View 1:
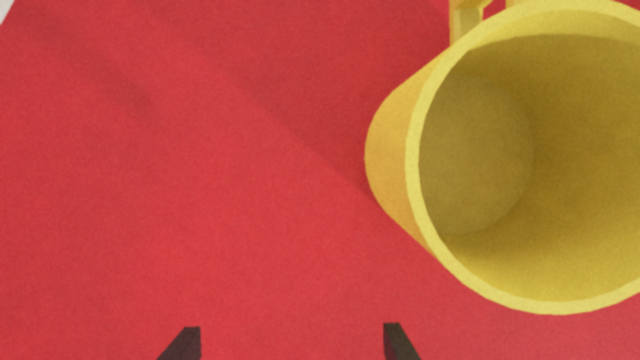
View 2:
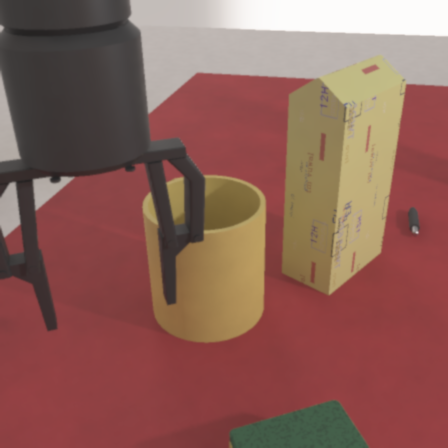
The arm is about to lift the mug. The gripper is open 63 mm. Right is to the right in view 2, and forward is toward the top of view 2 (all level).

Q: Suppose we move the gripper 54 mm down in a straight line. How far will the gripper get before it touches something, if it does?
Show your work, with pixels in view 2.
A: Path of the gripper's tip: [112, 311] to [122, 377]
Height above the table: 62 mm to 8 mm
Nothing is in the way.
Answer: All the way
